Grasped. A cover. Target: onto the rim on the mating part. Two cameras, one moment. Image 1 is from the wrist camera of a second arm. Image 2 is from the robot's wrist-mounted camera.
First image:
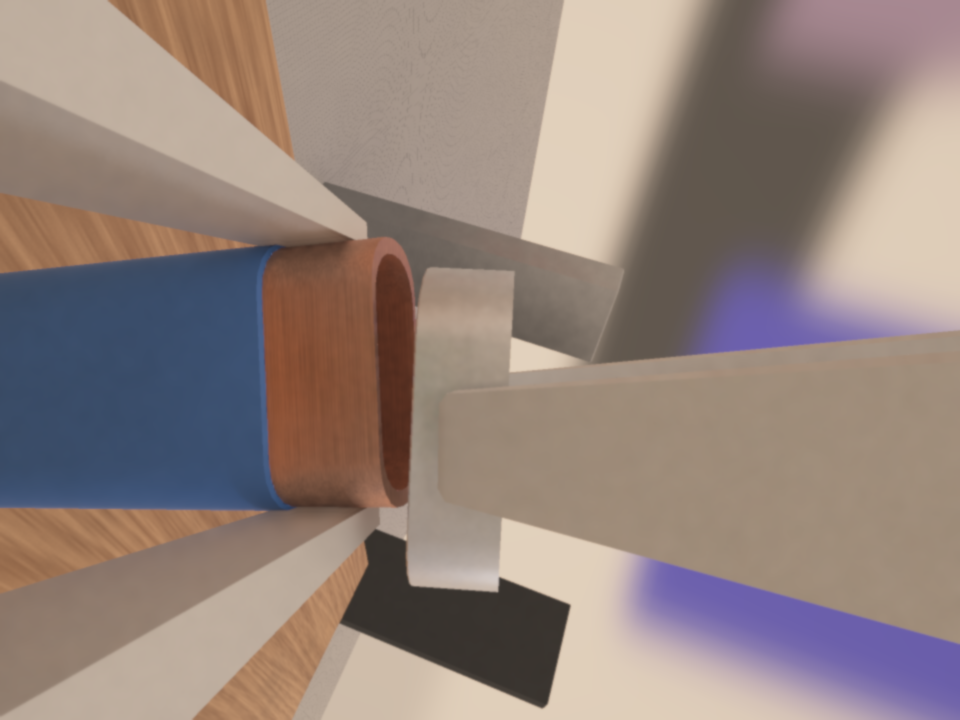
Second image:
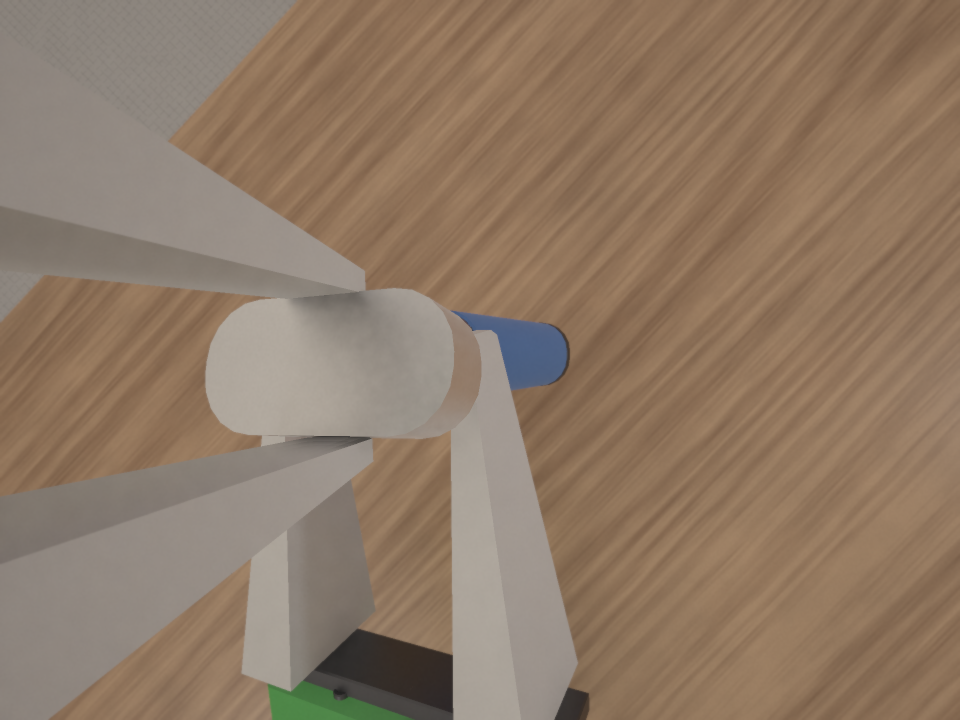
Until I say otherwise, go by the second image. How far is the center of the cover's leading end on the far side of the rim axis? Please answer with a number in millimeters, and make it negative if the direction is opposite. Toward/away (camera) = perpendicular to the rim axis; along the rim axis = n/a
-10.0

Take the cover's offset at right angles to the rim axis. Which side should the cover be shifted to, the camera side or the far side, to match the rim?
The far side, 10.0 mm.

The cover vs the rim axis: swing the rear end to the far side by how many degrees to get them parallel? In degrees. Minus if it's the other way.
6

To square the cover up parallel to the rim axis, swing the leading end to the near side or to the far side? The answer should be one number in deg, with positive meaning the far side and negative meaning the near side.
-6

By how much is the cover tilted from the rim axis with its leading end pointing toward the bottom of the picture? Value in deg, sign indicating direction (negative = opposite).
10

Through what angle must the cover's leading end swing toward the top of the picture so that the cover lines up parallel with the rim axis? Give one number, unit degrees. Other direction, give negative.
10

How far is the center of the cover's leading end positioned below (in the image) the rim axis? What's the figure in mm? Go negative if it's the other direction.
4.5

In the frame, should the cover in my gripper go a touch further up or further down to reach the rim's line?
up

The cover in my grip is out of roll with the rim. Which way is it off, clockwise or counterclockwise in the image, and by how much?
Counterclockwise, by 3°.

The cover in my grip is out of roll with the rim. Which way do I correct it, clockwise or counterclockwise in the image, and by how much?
Clockwise, by 3°.
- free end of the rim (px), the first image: [399, 371]
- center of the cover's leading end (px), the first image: [423, 424]
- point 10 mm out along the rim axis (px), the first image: [448, 369]
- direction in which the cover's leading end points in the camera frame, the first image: [-1.00, -0.05, 0.05]
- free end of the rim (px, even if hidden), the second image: [342, 355]
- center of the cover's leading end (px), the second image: [360, 373]
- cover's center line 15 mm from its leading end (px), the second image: [320, 363]
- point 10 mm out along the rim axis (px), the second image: [313, 355]
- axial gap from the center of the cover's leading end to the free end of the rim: 5.9 mm
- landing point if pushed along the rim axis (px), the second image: [376, 372]
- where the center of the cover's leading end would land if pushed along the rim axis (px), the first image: [393, 425]

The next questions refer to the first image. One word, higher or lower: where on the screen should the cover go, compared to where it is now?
higher

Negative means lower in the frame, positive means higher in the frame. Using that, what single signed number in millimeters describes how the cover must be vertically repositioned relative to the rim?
+10.3 mm

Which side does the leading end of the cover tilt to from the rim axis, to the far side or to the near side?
near side

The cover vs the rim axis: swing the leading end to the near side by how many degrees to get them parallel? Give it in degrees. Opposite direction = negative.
-10
